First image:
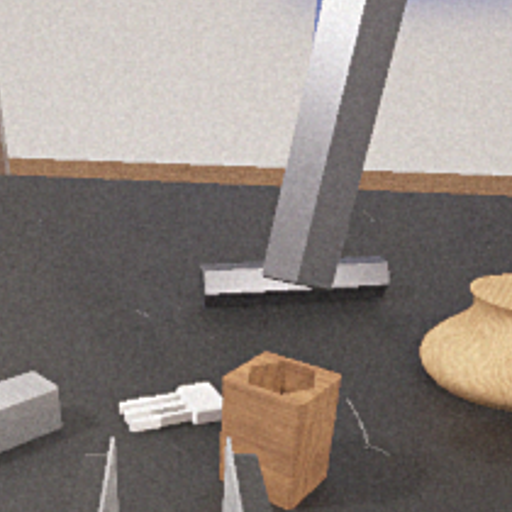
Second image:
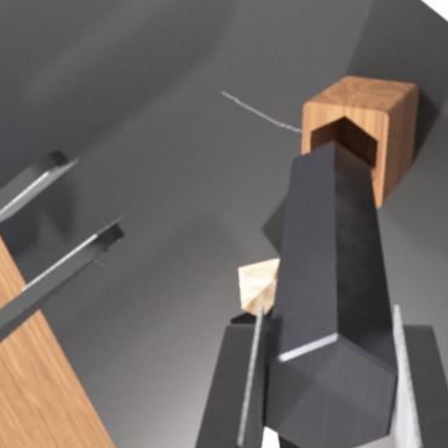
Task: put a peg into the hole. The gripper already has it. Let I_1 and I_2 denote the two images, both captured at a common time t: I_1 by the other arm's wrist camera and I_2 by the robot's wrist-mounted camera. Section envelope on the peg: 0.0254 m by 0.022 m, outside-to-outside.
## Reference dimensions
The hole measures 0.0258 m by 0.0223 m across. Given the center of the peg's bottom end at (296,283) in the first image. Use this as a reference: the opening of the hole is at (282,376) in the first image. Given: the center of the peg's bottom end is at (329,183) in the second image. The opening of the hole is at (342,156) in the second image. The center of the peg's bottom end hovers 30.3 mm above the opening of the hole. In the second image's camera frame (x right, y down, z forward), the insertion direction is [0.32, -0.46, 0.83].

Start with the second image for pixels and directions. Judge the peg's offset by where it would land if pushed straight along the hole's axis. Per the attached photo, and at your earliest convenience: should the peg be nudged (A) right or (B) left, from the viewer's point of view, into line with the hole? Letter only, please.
B
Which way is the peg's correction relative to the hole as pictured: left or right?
Left
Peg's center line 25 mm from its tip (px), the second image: (329,215)
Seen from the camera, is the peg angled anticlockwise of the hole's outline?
No
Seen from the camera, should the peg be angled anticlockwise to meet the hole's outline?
Yes
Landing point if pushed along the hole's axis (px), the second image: (359,154)
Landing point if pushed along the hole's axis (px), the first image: (287,370)
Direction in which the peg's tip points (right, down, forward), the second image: [0.00, -0.49, 0.87]
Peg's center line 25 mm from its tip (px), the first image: (316,200)
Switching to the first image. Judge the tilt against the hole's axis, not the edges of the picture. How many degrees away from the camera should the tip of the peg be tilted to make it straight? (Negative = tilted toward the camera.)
16.6°
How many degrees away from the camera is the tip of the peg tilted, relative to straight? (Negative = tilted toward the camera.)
-16.6°
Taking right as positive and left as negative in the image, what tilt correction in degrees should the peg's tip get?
8.3°
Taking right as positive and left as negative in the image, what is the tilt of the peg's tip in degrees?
-8.3°
